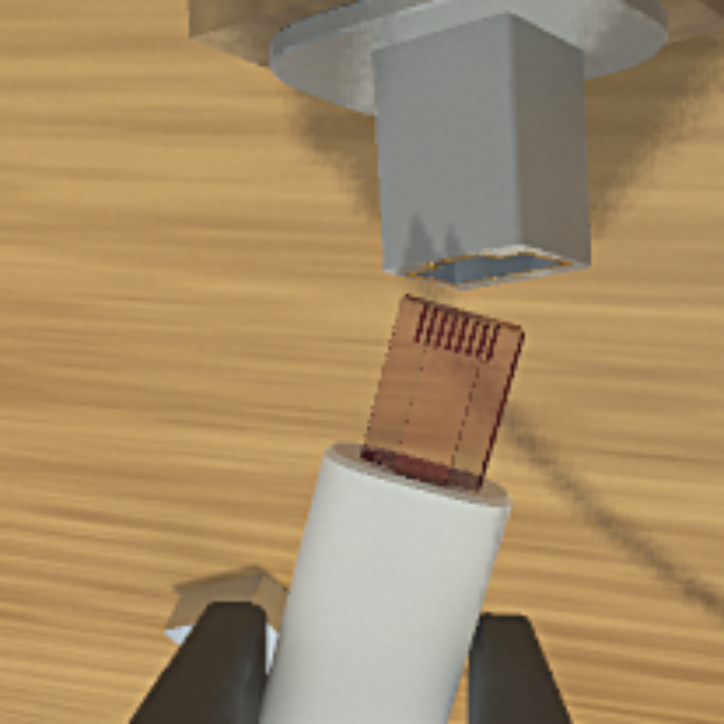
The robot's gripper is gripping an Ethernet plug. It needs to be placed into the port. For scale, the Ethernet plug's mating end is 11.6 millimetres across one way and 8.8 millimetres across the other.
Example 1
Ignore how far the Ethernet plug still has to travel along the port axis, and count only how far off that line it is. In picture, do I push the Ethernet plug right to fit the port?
Yes
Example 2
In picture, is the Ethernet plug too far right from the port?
No
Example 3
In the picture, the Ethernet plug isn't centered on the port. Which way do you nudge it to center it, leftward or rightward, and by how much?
Rightward, 2.5 mm
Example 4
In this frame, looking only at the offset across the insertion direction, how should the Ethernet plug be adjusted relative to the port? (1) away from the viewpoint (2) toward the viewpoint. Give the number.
1
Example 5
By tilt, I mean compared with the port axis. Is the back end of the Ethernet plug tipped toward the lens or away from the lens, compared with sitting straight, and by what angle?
Away from the lens, 14°
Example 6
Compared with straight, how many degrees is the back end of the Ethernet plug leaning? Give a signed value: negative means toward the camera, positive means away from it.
+14°
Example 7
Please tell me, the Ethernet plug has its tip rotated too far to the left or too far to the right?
Too far to the right.
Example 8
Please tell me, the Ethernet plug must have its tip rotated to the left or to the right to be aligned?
To the left.
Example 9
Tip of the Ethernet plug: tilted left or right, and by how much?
Right by 19°
